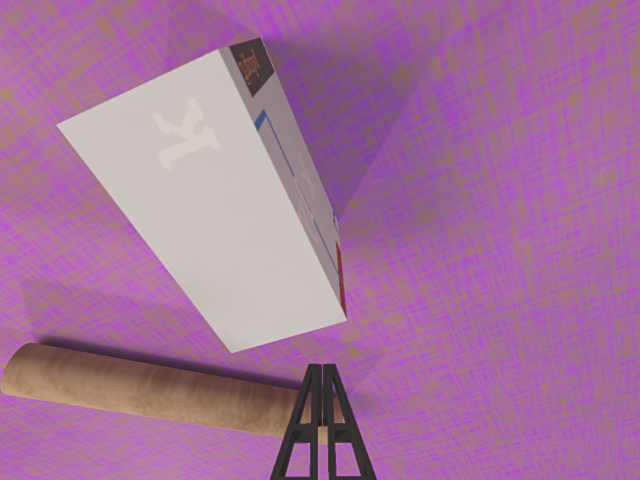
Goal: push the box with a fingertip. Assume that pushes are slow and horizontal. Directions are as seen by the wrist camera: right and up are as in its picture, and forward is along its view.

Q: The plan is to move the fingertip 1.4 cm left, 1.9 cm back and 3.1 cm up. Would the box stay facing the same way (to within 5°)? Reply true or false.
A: true

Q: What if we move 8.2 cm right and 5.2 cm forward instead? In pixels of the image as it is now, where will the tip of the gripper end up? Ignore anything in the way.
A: (473, 332)

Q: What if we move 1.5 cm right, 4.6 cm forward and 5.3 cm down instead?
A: (349, 436)

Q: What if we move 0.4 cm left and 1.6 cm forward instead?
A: (313, 353)

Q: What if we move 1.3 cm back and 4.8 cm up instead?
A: (322, 245)

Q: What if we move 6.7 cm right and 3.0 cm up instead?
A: (492, 290)

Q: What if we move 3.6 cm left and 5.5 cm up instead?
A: (229, 226)
